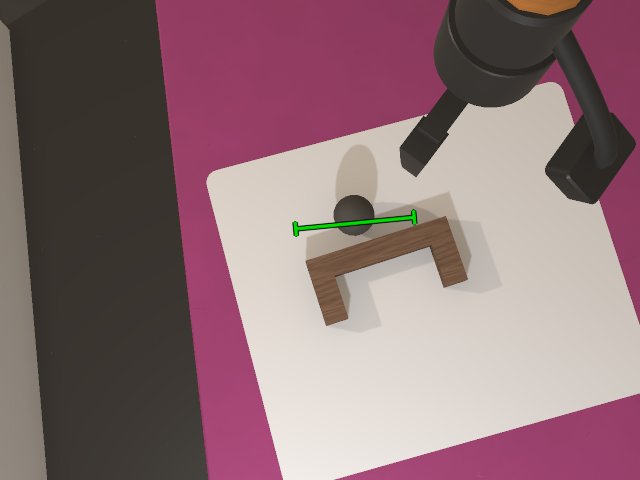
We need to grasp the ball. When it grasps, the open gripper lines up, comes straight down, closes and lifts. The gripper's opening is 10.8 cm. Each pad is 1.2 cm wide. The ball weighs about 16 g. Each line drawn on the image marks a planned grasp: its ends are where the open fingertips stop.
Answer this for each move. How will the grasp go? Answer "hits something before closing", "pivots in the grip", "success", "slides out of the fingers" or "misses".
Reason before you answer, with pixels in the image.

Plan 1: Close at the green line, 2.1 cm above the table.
Open fingertips: [295, 228] and [414, 217]
Way in: clear.
The fingers overlap it by 1.6 cm from their tips.
Width at the pads: 3.5 cm
Once gripped, the pads press on it about 15° from head-on.
Weight: about 16 g
Center of mass: [354, 215], 0.8 cm horizontally from the middle of where it's gripped
The pads can hold that.
Answer: success
